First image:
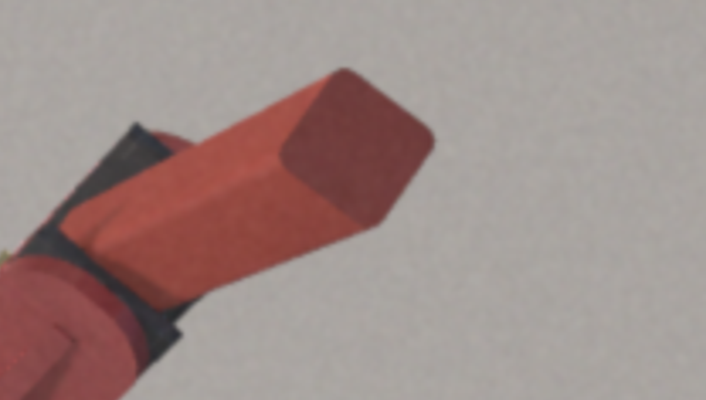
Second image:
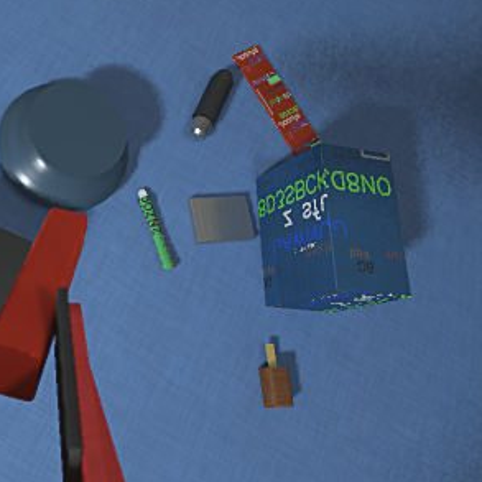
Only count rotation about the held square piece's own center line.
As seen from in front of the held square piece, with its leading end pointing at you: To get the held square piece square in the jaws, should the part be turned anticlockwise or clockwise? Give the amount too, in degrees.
clockwise, 7.7°

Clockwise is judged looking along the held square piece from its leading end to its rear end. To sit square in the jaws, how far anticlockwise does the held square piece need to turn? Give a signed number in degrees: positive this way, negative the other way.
-7.7
